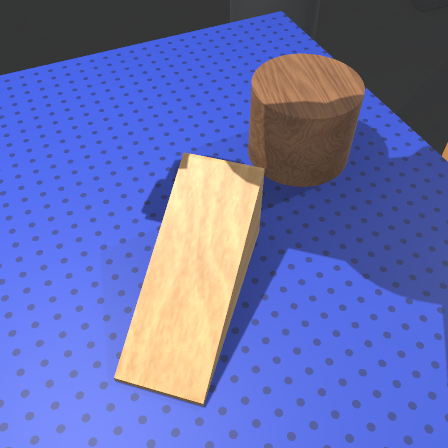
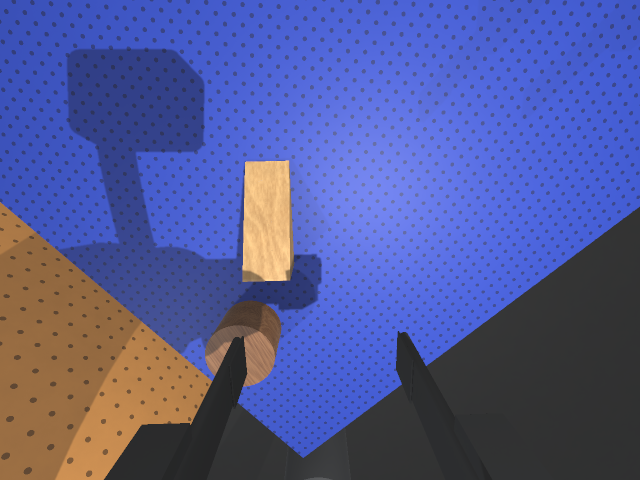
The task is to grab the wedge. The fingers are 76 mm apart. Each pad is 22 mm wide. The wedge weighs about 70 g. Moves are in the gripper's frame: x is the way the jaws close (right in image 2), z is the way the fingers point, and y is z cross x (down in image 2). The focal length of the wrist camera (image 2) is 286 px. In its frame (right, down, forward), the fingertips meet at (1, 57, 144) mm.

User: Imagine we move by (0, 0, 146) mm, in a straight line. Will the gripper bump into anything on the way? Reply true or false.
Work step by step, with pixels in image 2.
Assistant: Path of the gripper's tip: (321, 352) to (318, 262)
Height above the table: 161 mm to 15 mm
After 113 mm, a finger hits the wedge at (276, 278).
Answer: true

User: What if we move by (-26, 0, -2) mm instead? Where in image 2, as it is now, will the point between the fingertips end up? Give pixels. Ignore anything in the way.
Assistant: (268, 357)

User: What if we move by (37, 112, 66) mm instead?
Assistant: (367, 421)

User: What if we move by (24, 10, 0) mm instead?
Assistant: (369, 368)

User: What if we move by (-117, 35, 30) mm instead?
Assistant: (136, 377)

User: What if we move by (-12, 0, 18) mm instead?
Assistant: (298, 334)

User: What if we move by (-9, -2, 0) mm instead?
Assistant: (303, 349)

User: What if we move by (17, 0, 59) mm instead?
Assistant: (344, 300)

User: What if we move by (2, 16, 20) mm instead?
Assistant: (323, 354)
